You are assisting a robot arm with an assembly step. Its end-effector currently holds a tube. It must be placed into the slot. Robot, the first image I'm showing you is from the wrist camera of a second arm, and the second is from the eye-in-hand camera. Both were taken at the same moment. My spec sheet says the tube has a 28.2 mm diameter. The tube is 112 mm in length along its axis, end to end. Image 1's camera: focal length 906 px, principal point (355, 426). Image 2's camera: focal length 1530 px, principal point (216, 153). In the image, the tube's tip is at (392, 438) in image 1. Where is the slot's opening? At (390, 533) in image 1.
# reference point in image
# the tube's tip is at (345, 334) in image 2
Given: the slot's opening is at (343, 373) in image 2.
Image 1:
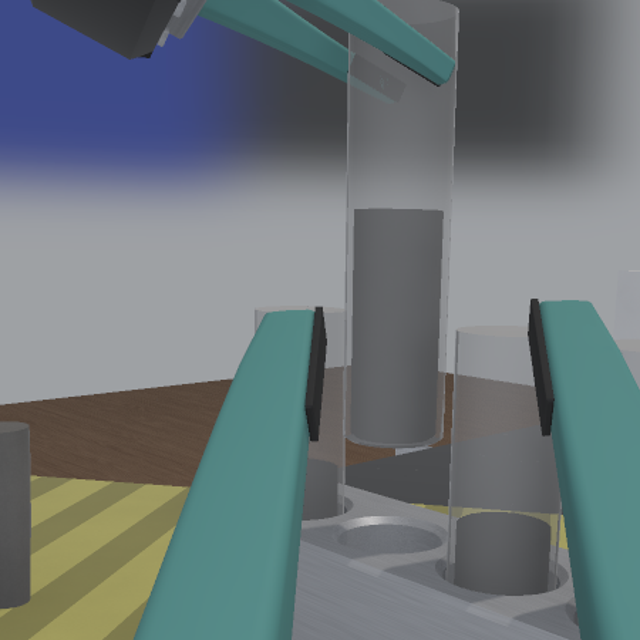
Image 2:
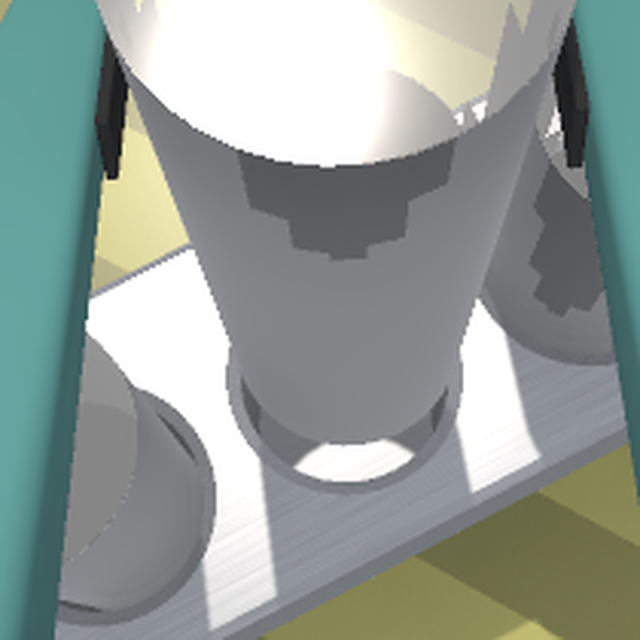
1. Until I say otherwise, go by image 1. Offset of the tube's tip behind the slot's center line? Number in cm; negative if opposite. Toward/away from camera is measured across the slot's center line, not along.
-0.04
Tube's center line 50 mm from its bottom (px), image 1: (397, 257)
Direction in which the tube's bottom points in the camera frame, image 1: [-0.02, 0.98, 0.20]
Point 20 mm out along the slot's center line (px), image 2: (342, 346)
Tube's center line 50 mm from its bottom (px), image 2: (342, 226)
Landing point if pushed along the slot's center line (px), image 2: (346, 374)
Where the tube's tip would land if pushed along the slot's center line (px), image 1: (390, 534)
